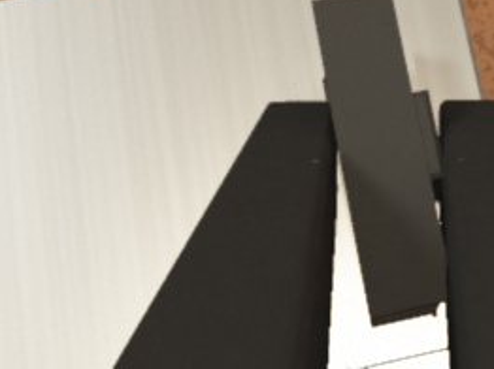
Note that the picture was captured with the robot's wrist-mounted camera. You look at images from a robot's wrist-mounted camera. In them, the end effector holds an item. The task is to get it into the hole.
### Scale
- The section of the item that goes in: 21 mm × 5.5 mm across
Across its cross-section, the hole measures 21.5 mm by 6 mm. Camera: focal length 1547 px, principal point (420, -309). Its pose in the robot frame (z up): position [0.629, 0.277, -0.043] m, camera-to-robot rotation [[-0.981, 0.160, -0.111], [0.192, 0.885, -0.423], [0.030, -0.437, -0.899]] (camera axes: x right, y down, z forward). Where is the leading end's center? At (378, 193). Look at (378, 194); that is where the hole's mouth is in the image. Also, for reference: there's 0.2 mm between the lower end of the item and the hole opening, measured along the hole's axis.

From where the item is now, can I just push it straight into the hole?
Yes. It's lined up and straight, so guide it straight in.
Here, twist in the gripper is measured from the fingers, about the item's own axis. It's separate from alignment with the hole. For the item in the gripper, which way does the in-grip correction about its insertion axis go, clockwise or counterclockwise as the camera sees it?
clockwise
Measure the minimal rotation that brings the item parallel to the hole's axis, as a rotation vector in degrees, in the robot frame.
[0, 0, 0]
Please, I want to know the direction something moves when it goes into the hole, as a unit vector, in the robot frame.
[0.00, 0.00, -1.00]
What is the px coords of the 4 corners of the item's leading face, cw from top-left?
(324, 80), (385, 67), (435, 314), (370, 329)
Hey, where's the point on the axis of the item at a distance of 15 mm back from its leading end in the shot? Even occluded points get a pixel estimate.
(379, 165)
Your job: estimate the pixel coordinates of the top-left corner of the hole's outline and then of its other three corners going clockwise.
(322, 78), (387, 65), (438, 317), (368, 332)
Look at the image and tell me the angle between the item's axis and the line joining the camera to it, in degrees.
8
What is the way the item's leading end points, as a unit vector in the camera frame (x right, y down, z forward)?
[-0.03, 0.44, 0.90]
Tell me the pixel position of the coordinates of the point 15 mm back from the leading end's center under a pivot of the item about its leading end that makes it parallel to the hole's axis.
(379, 165)
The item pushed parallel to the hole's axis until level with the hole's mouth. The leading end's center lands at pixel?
(378, 194)
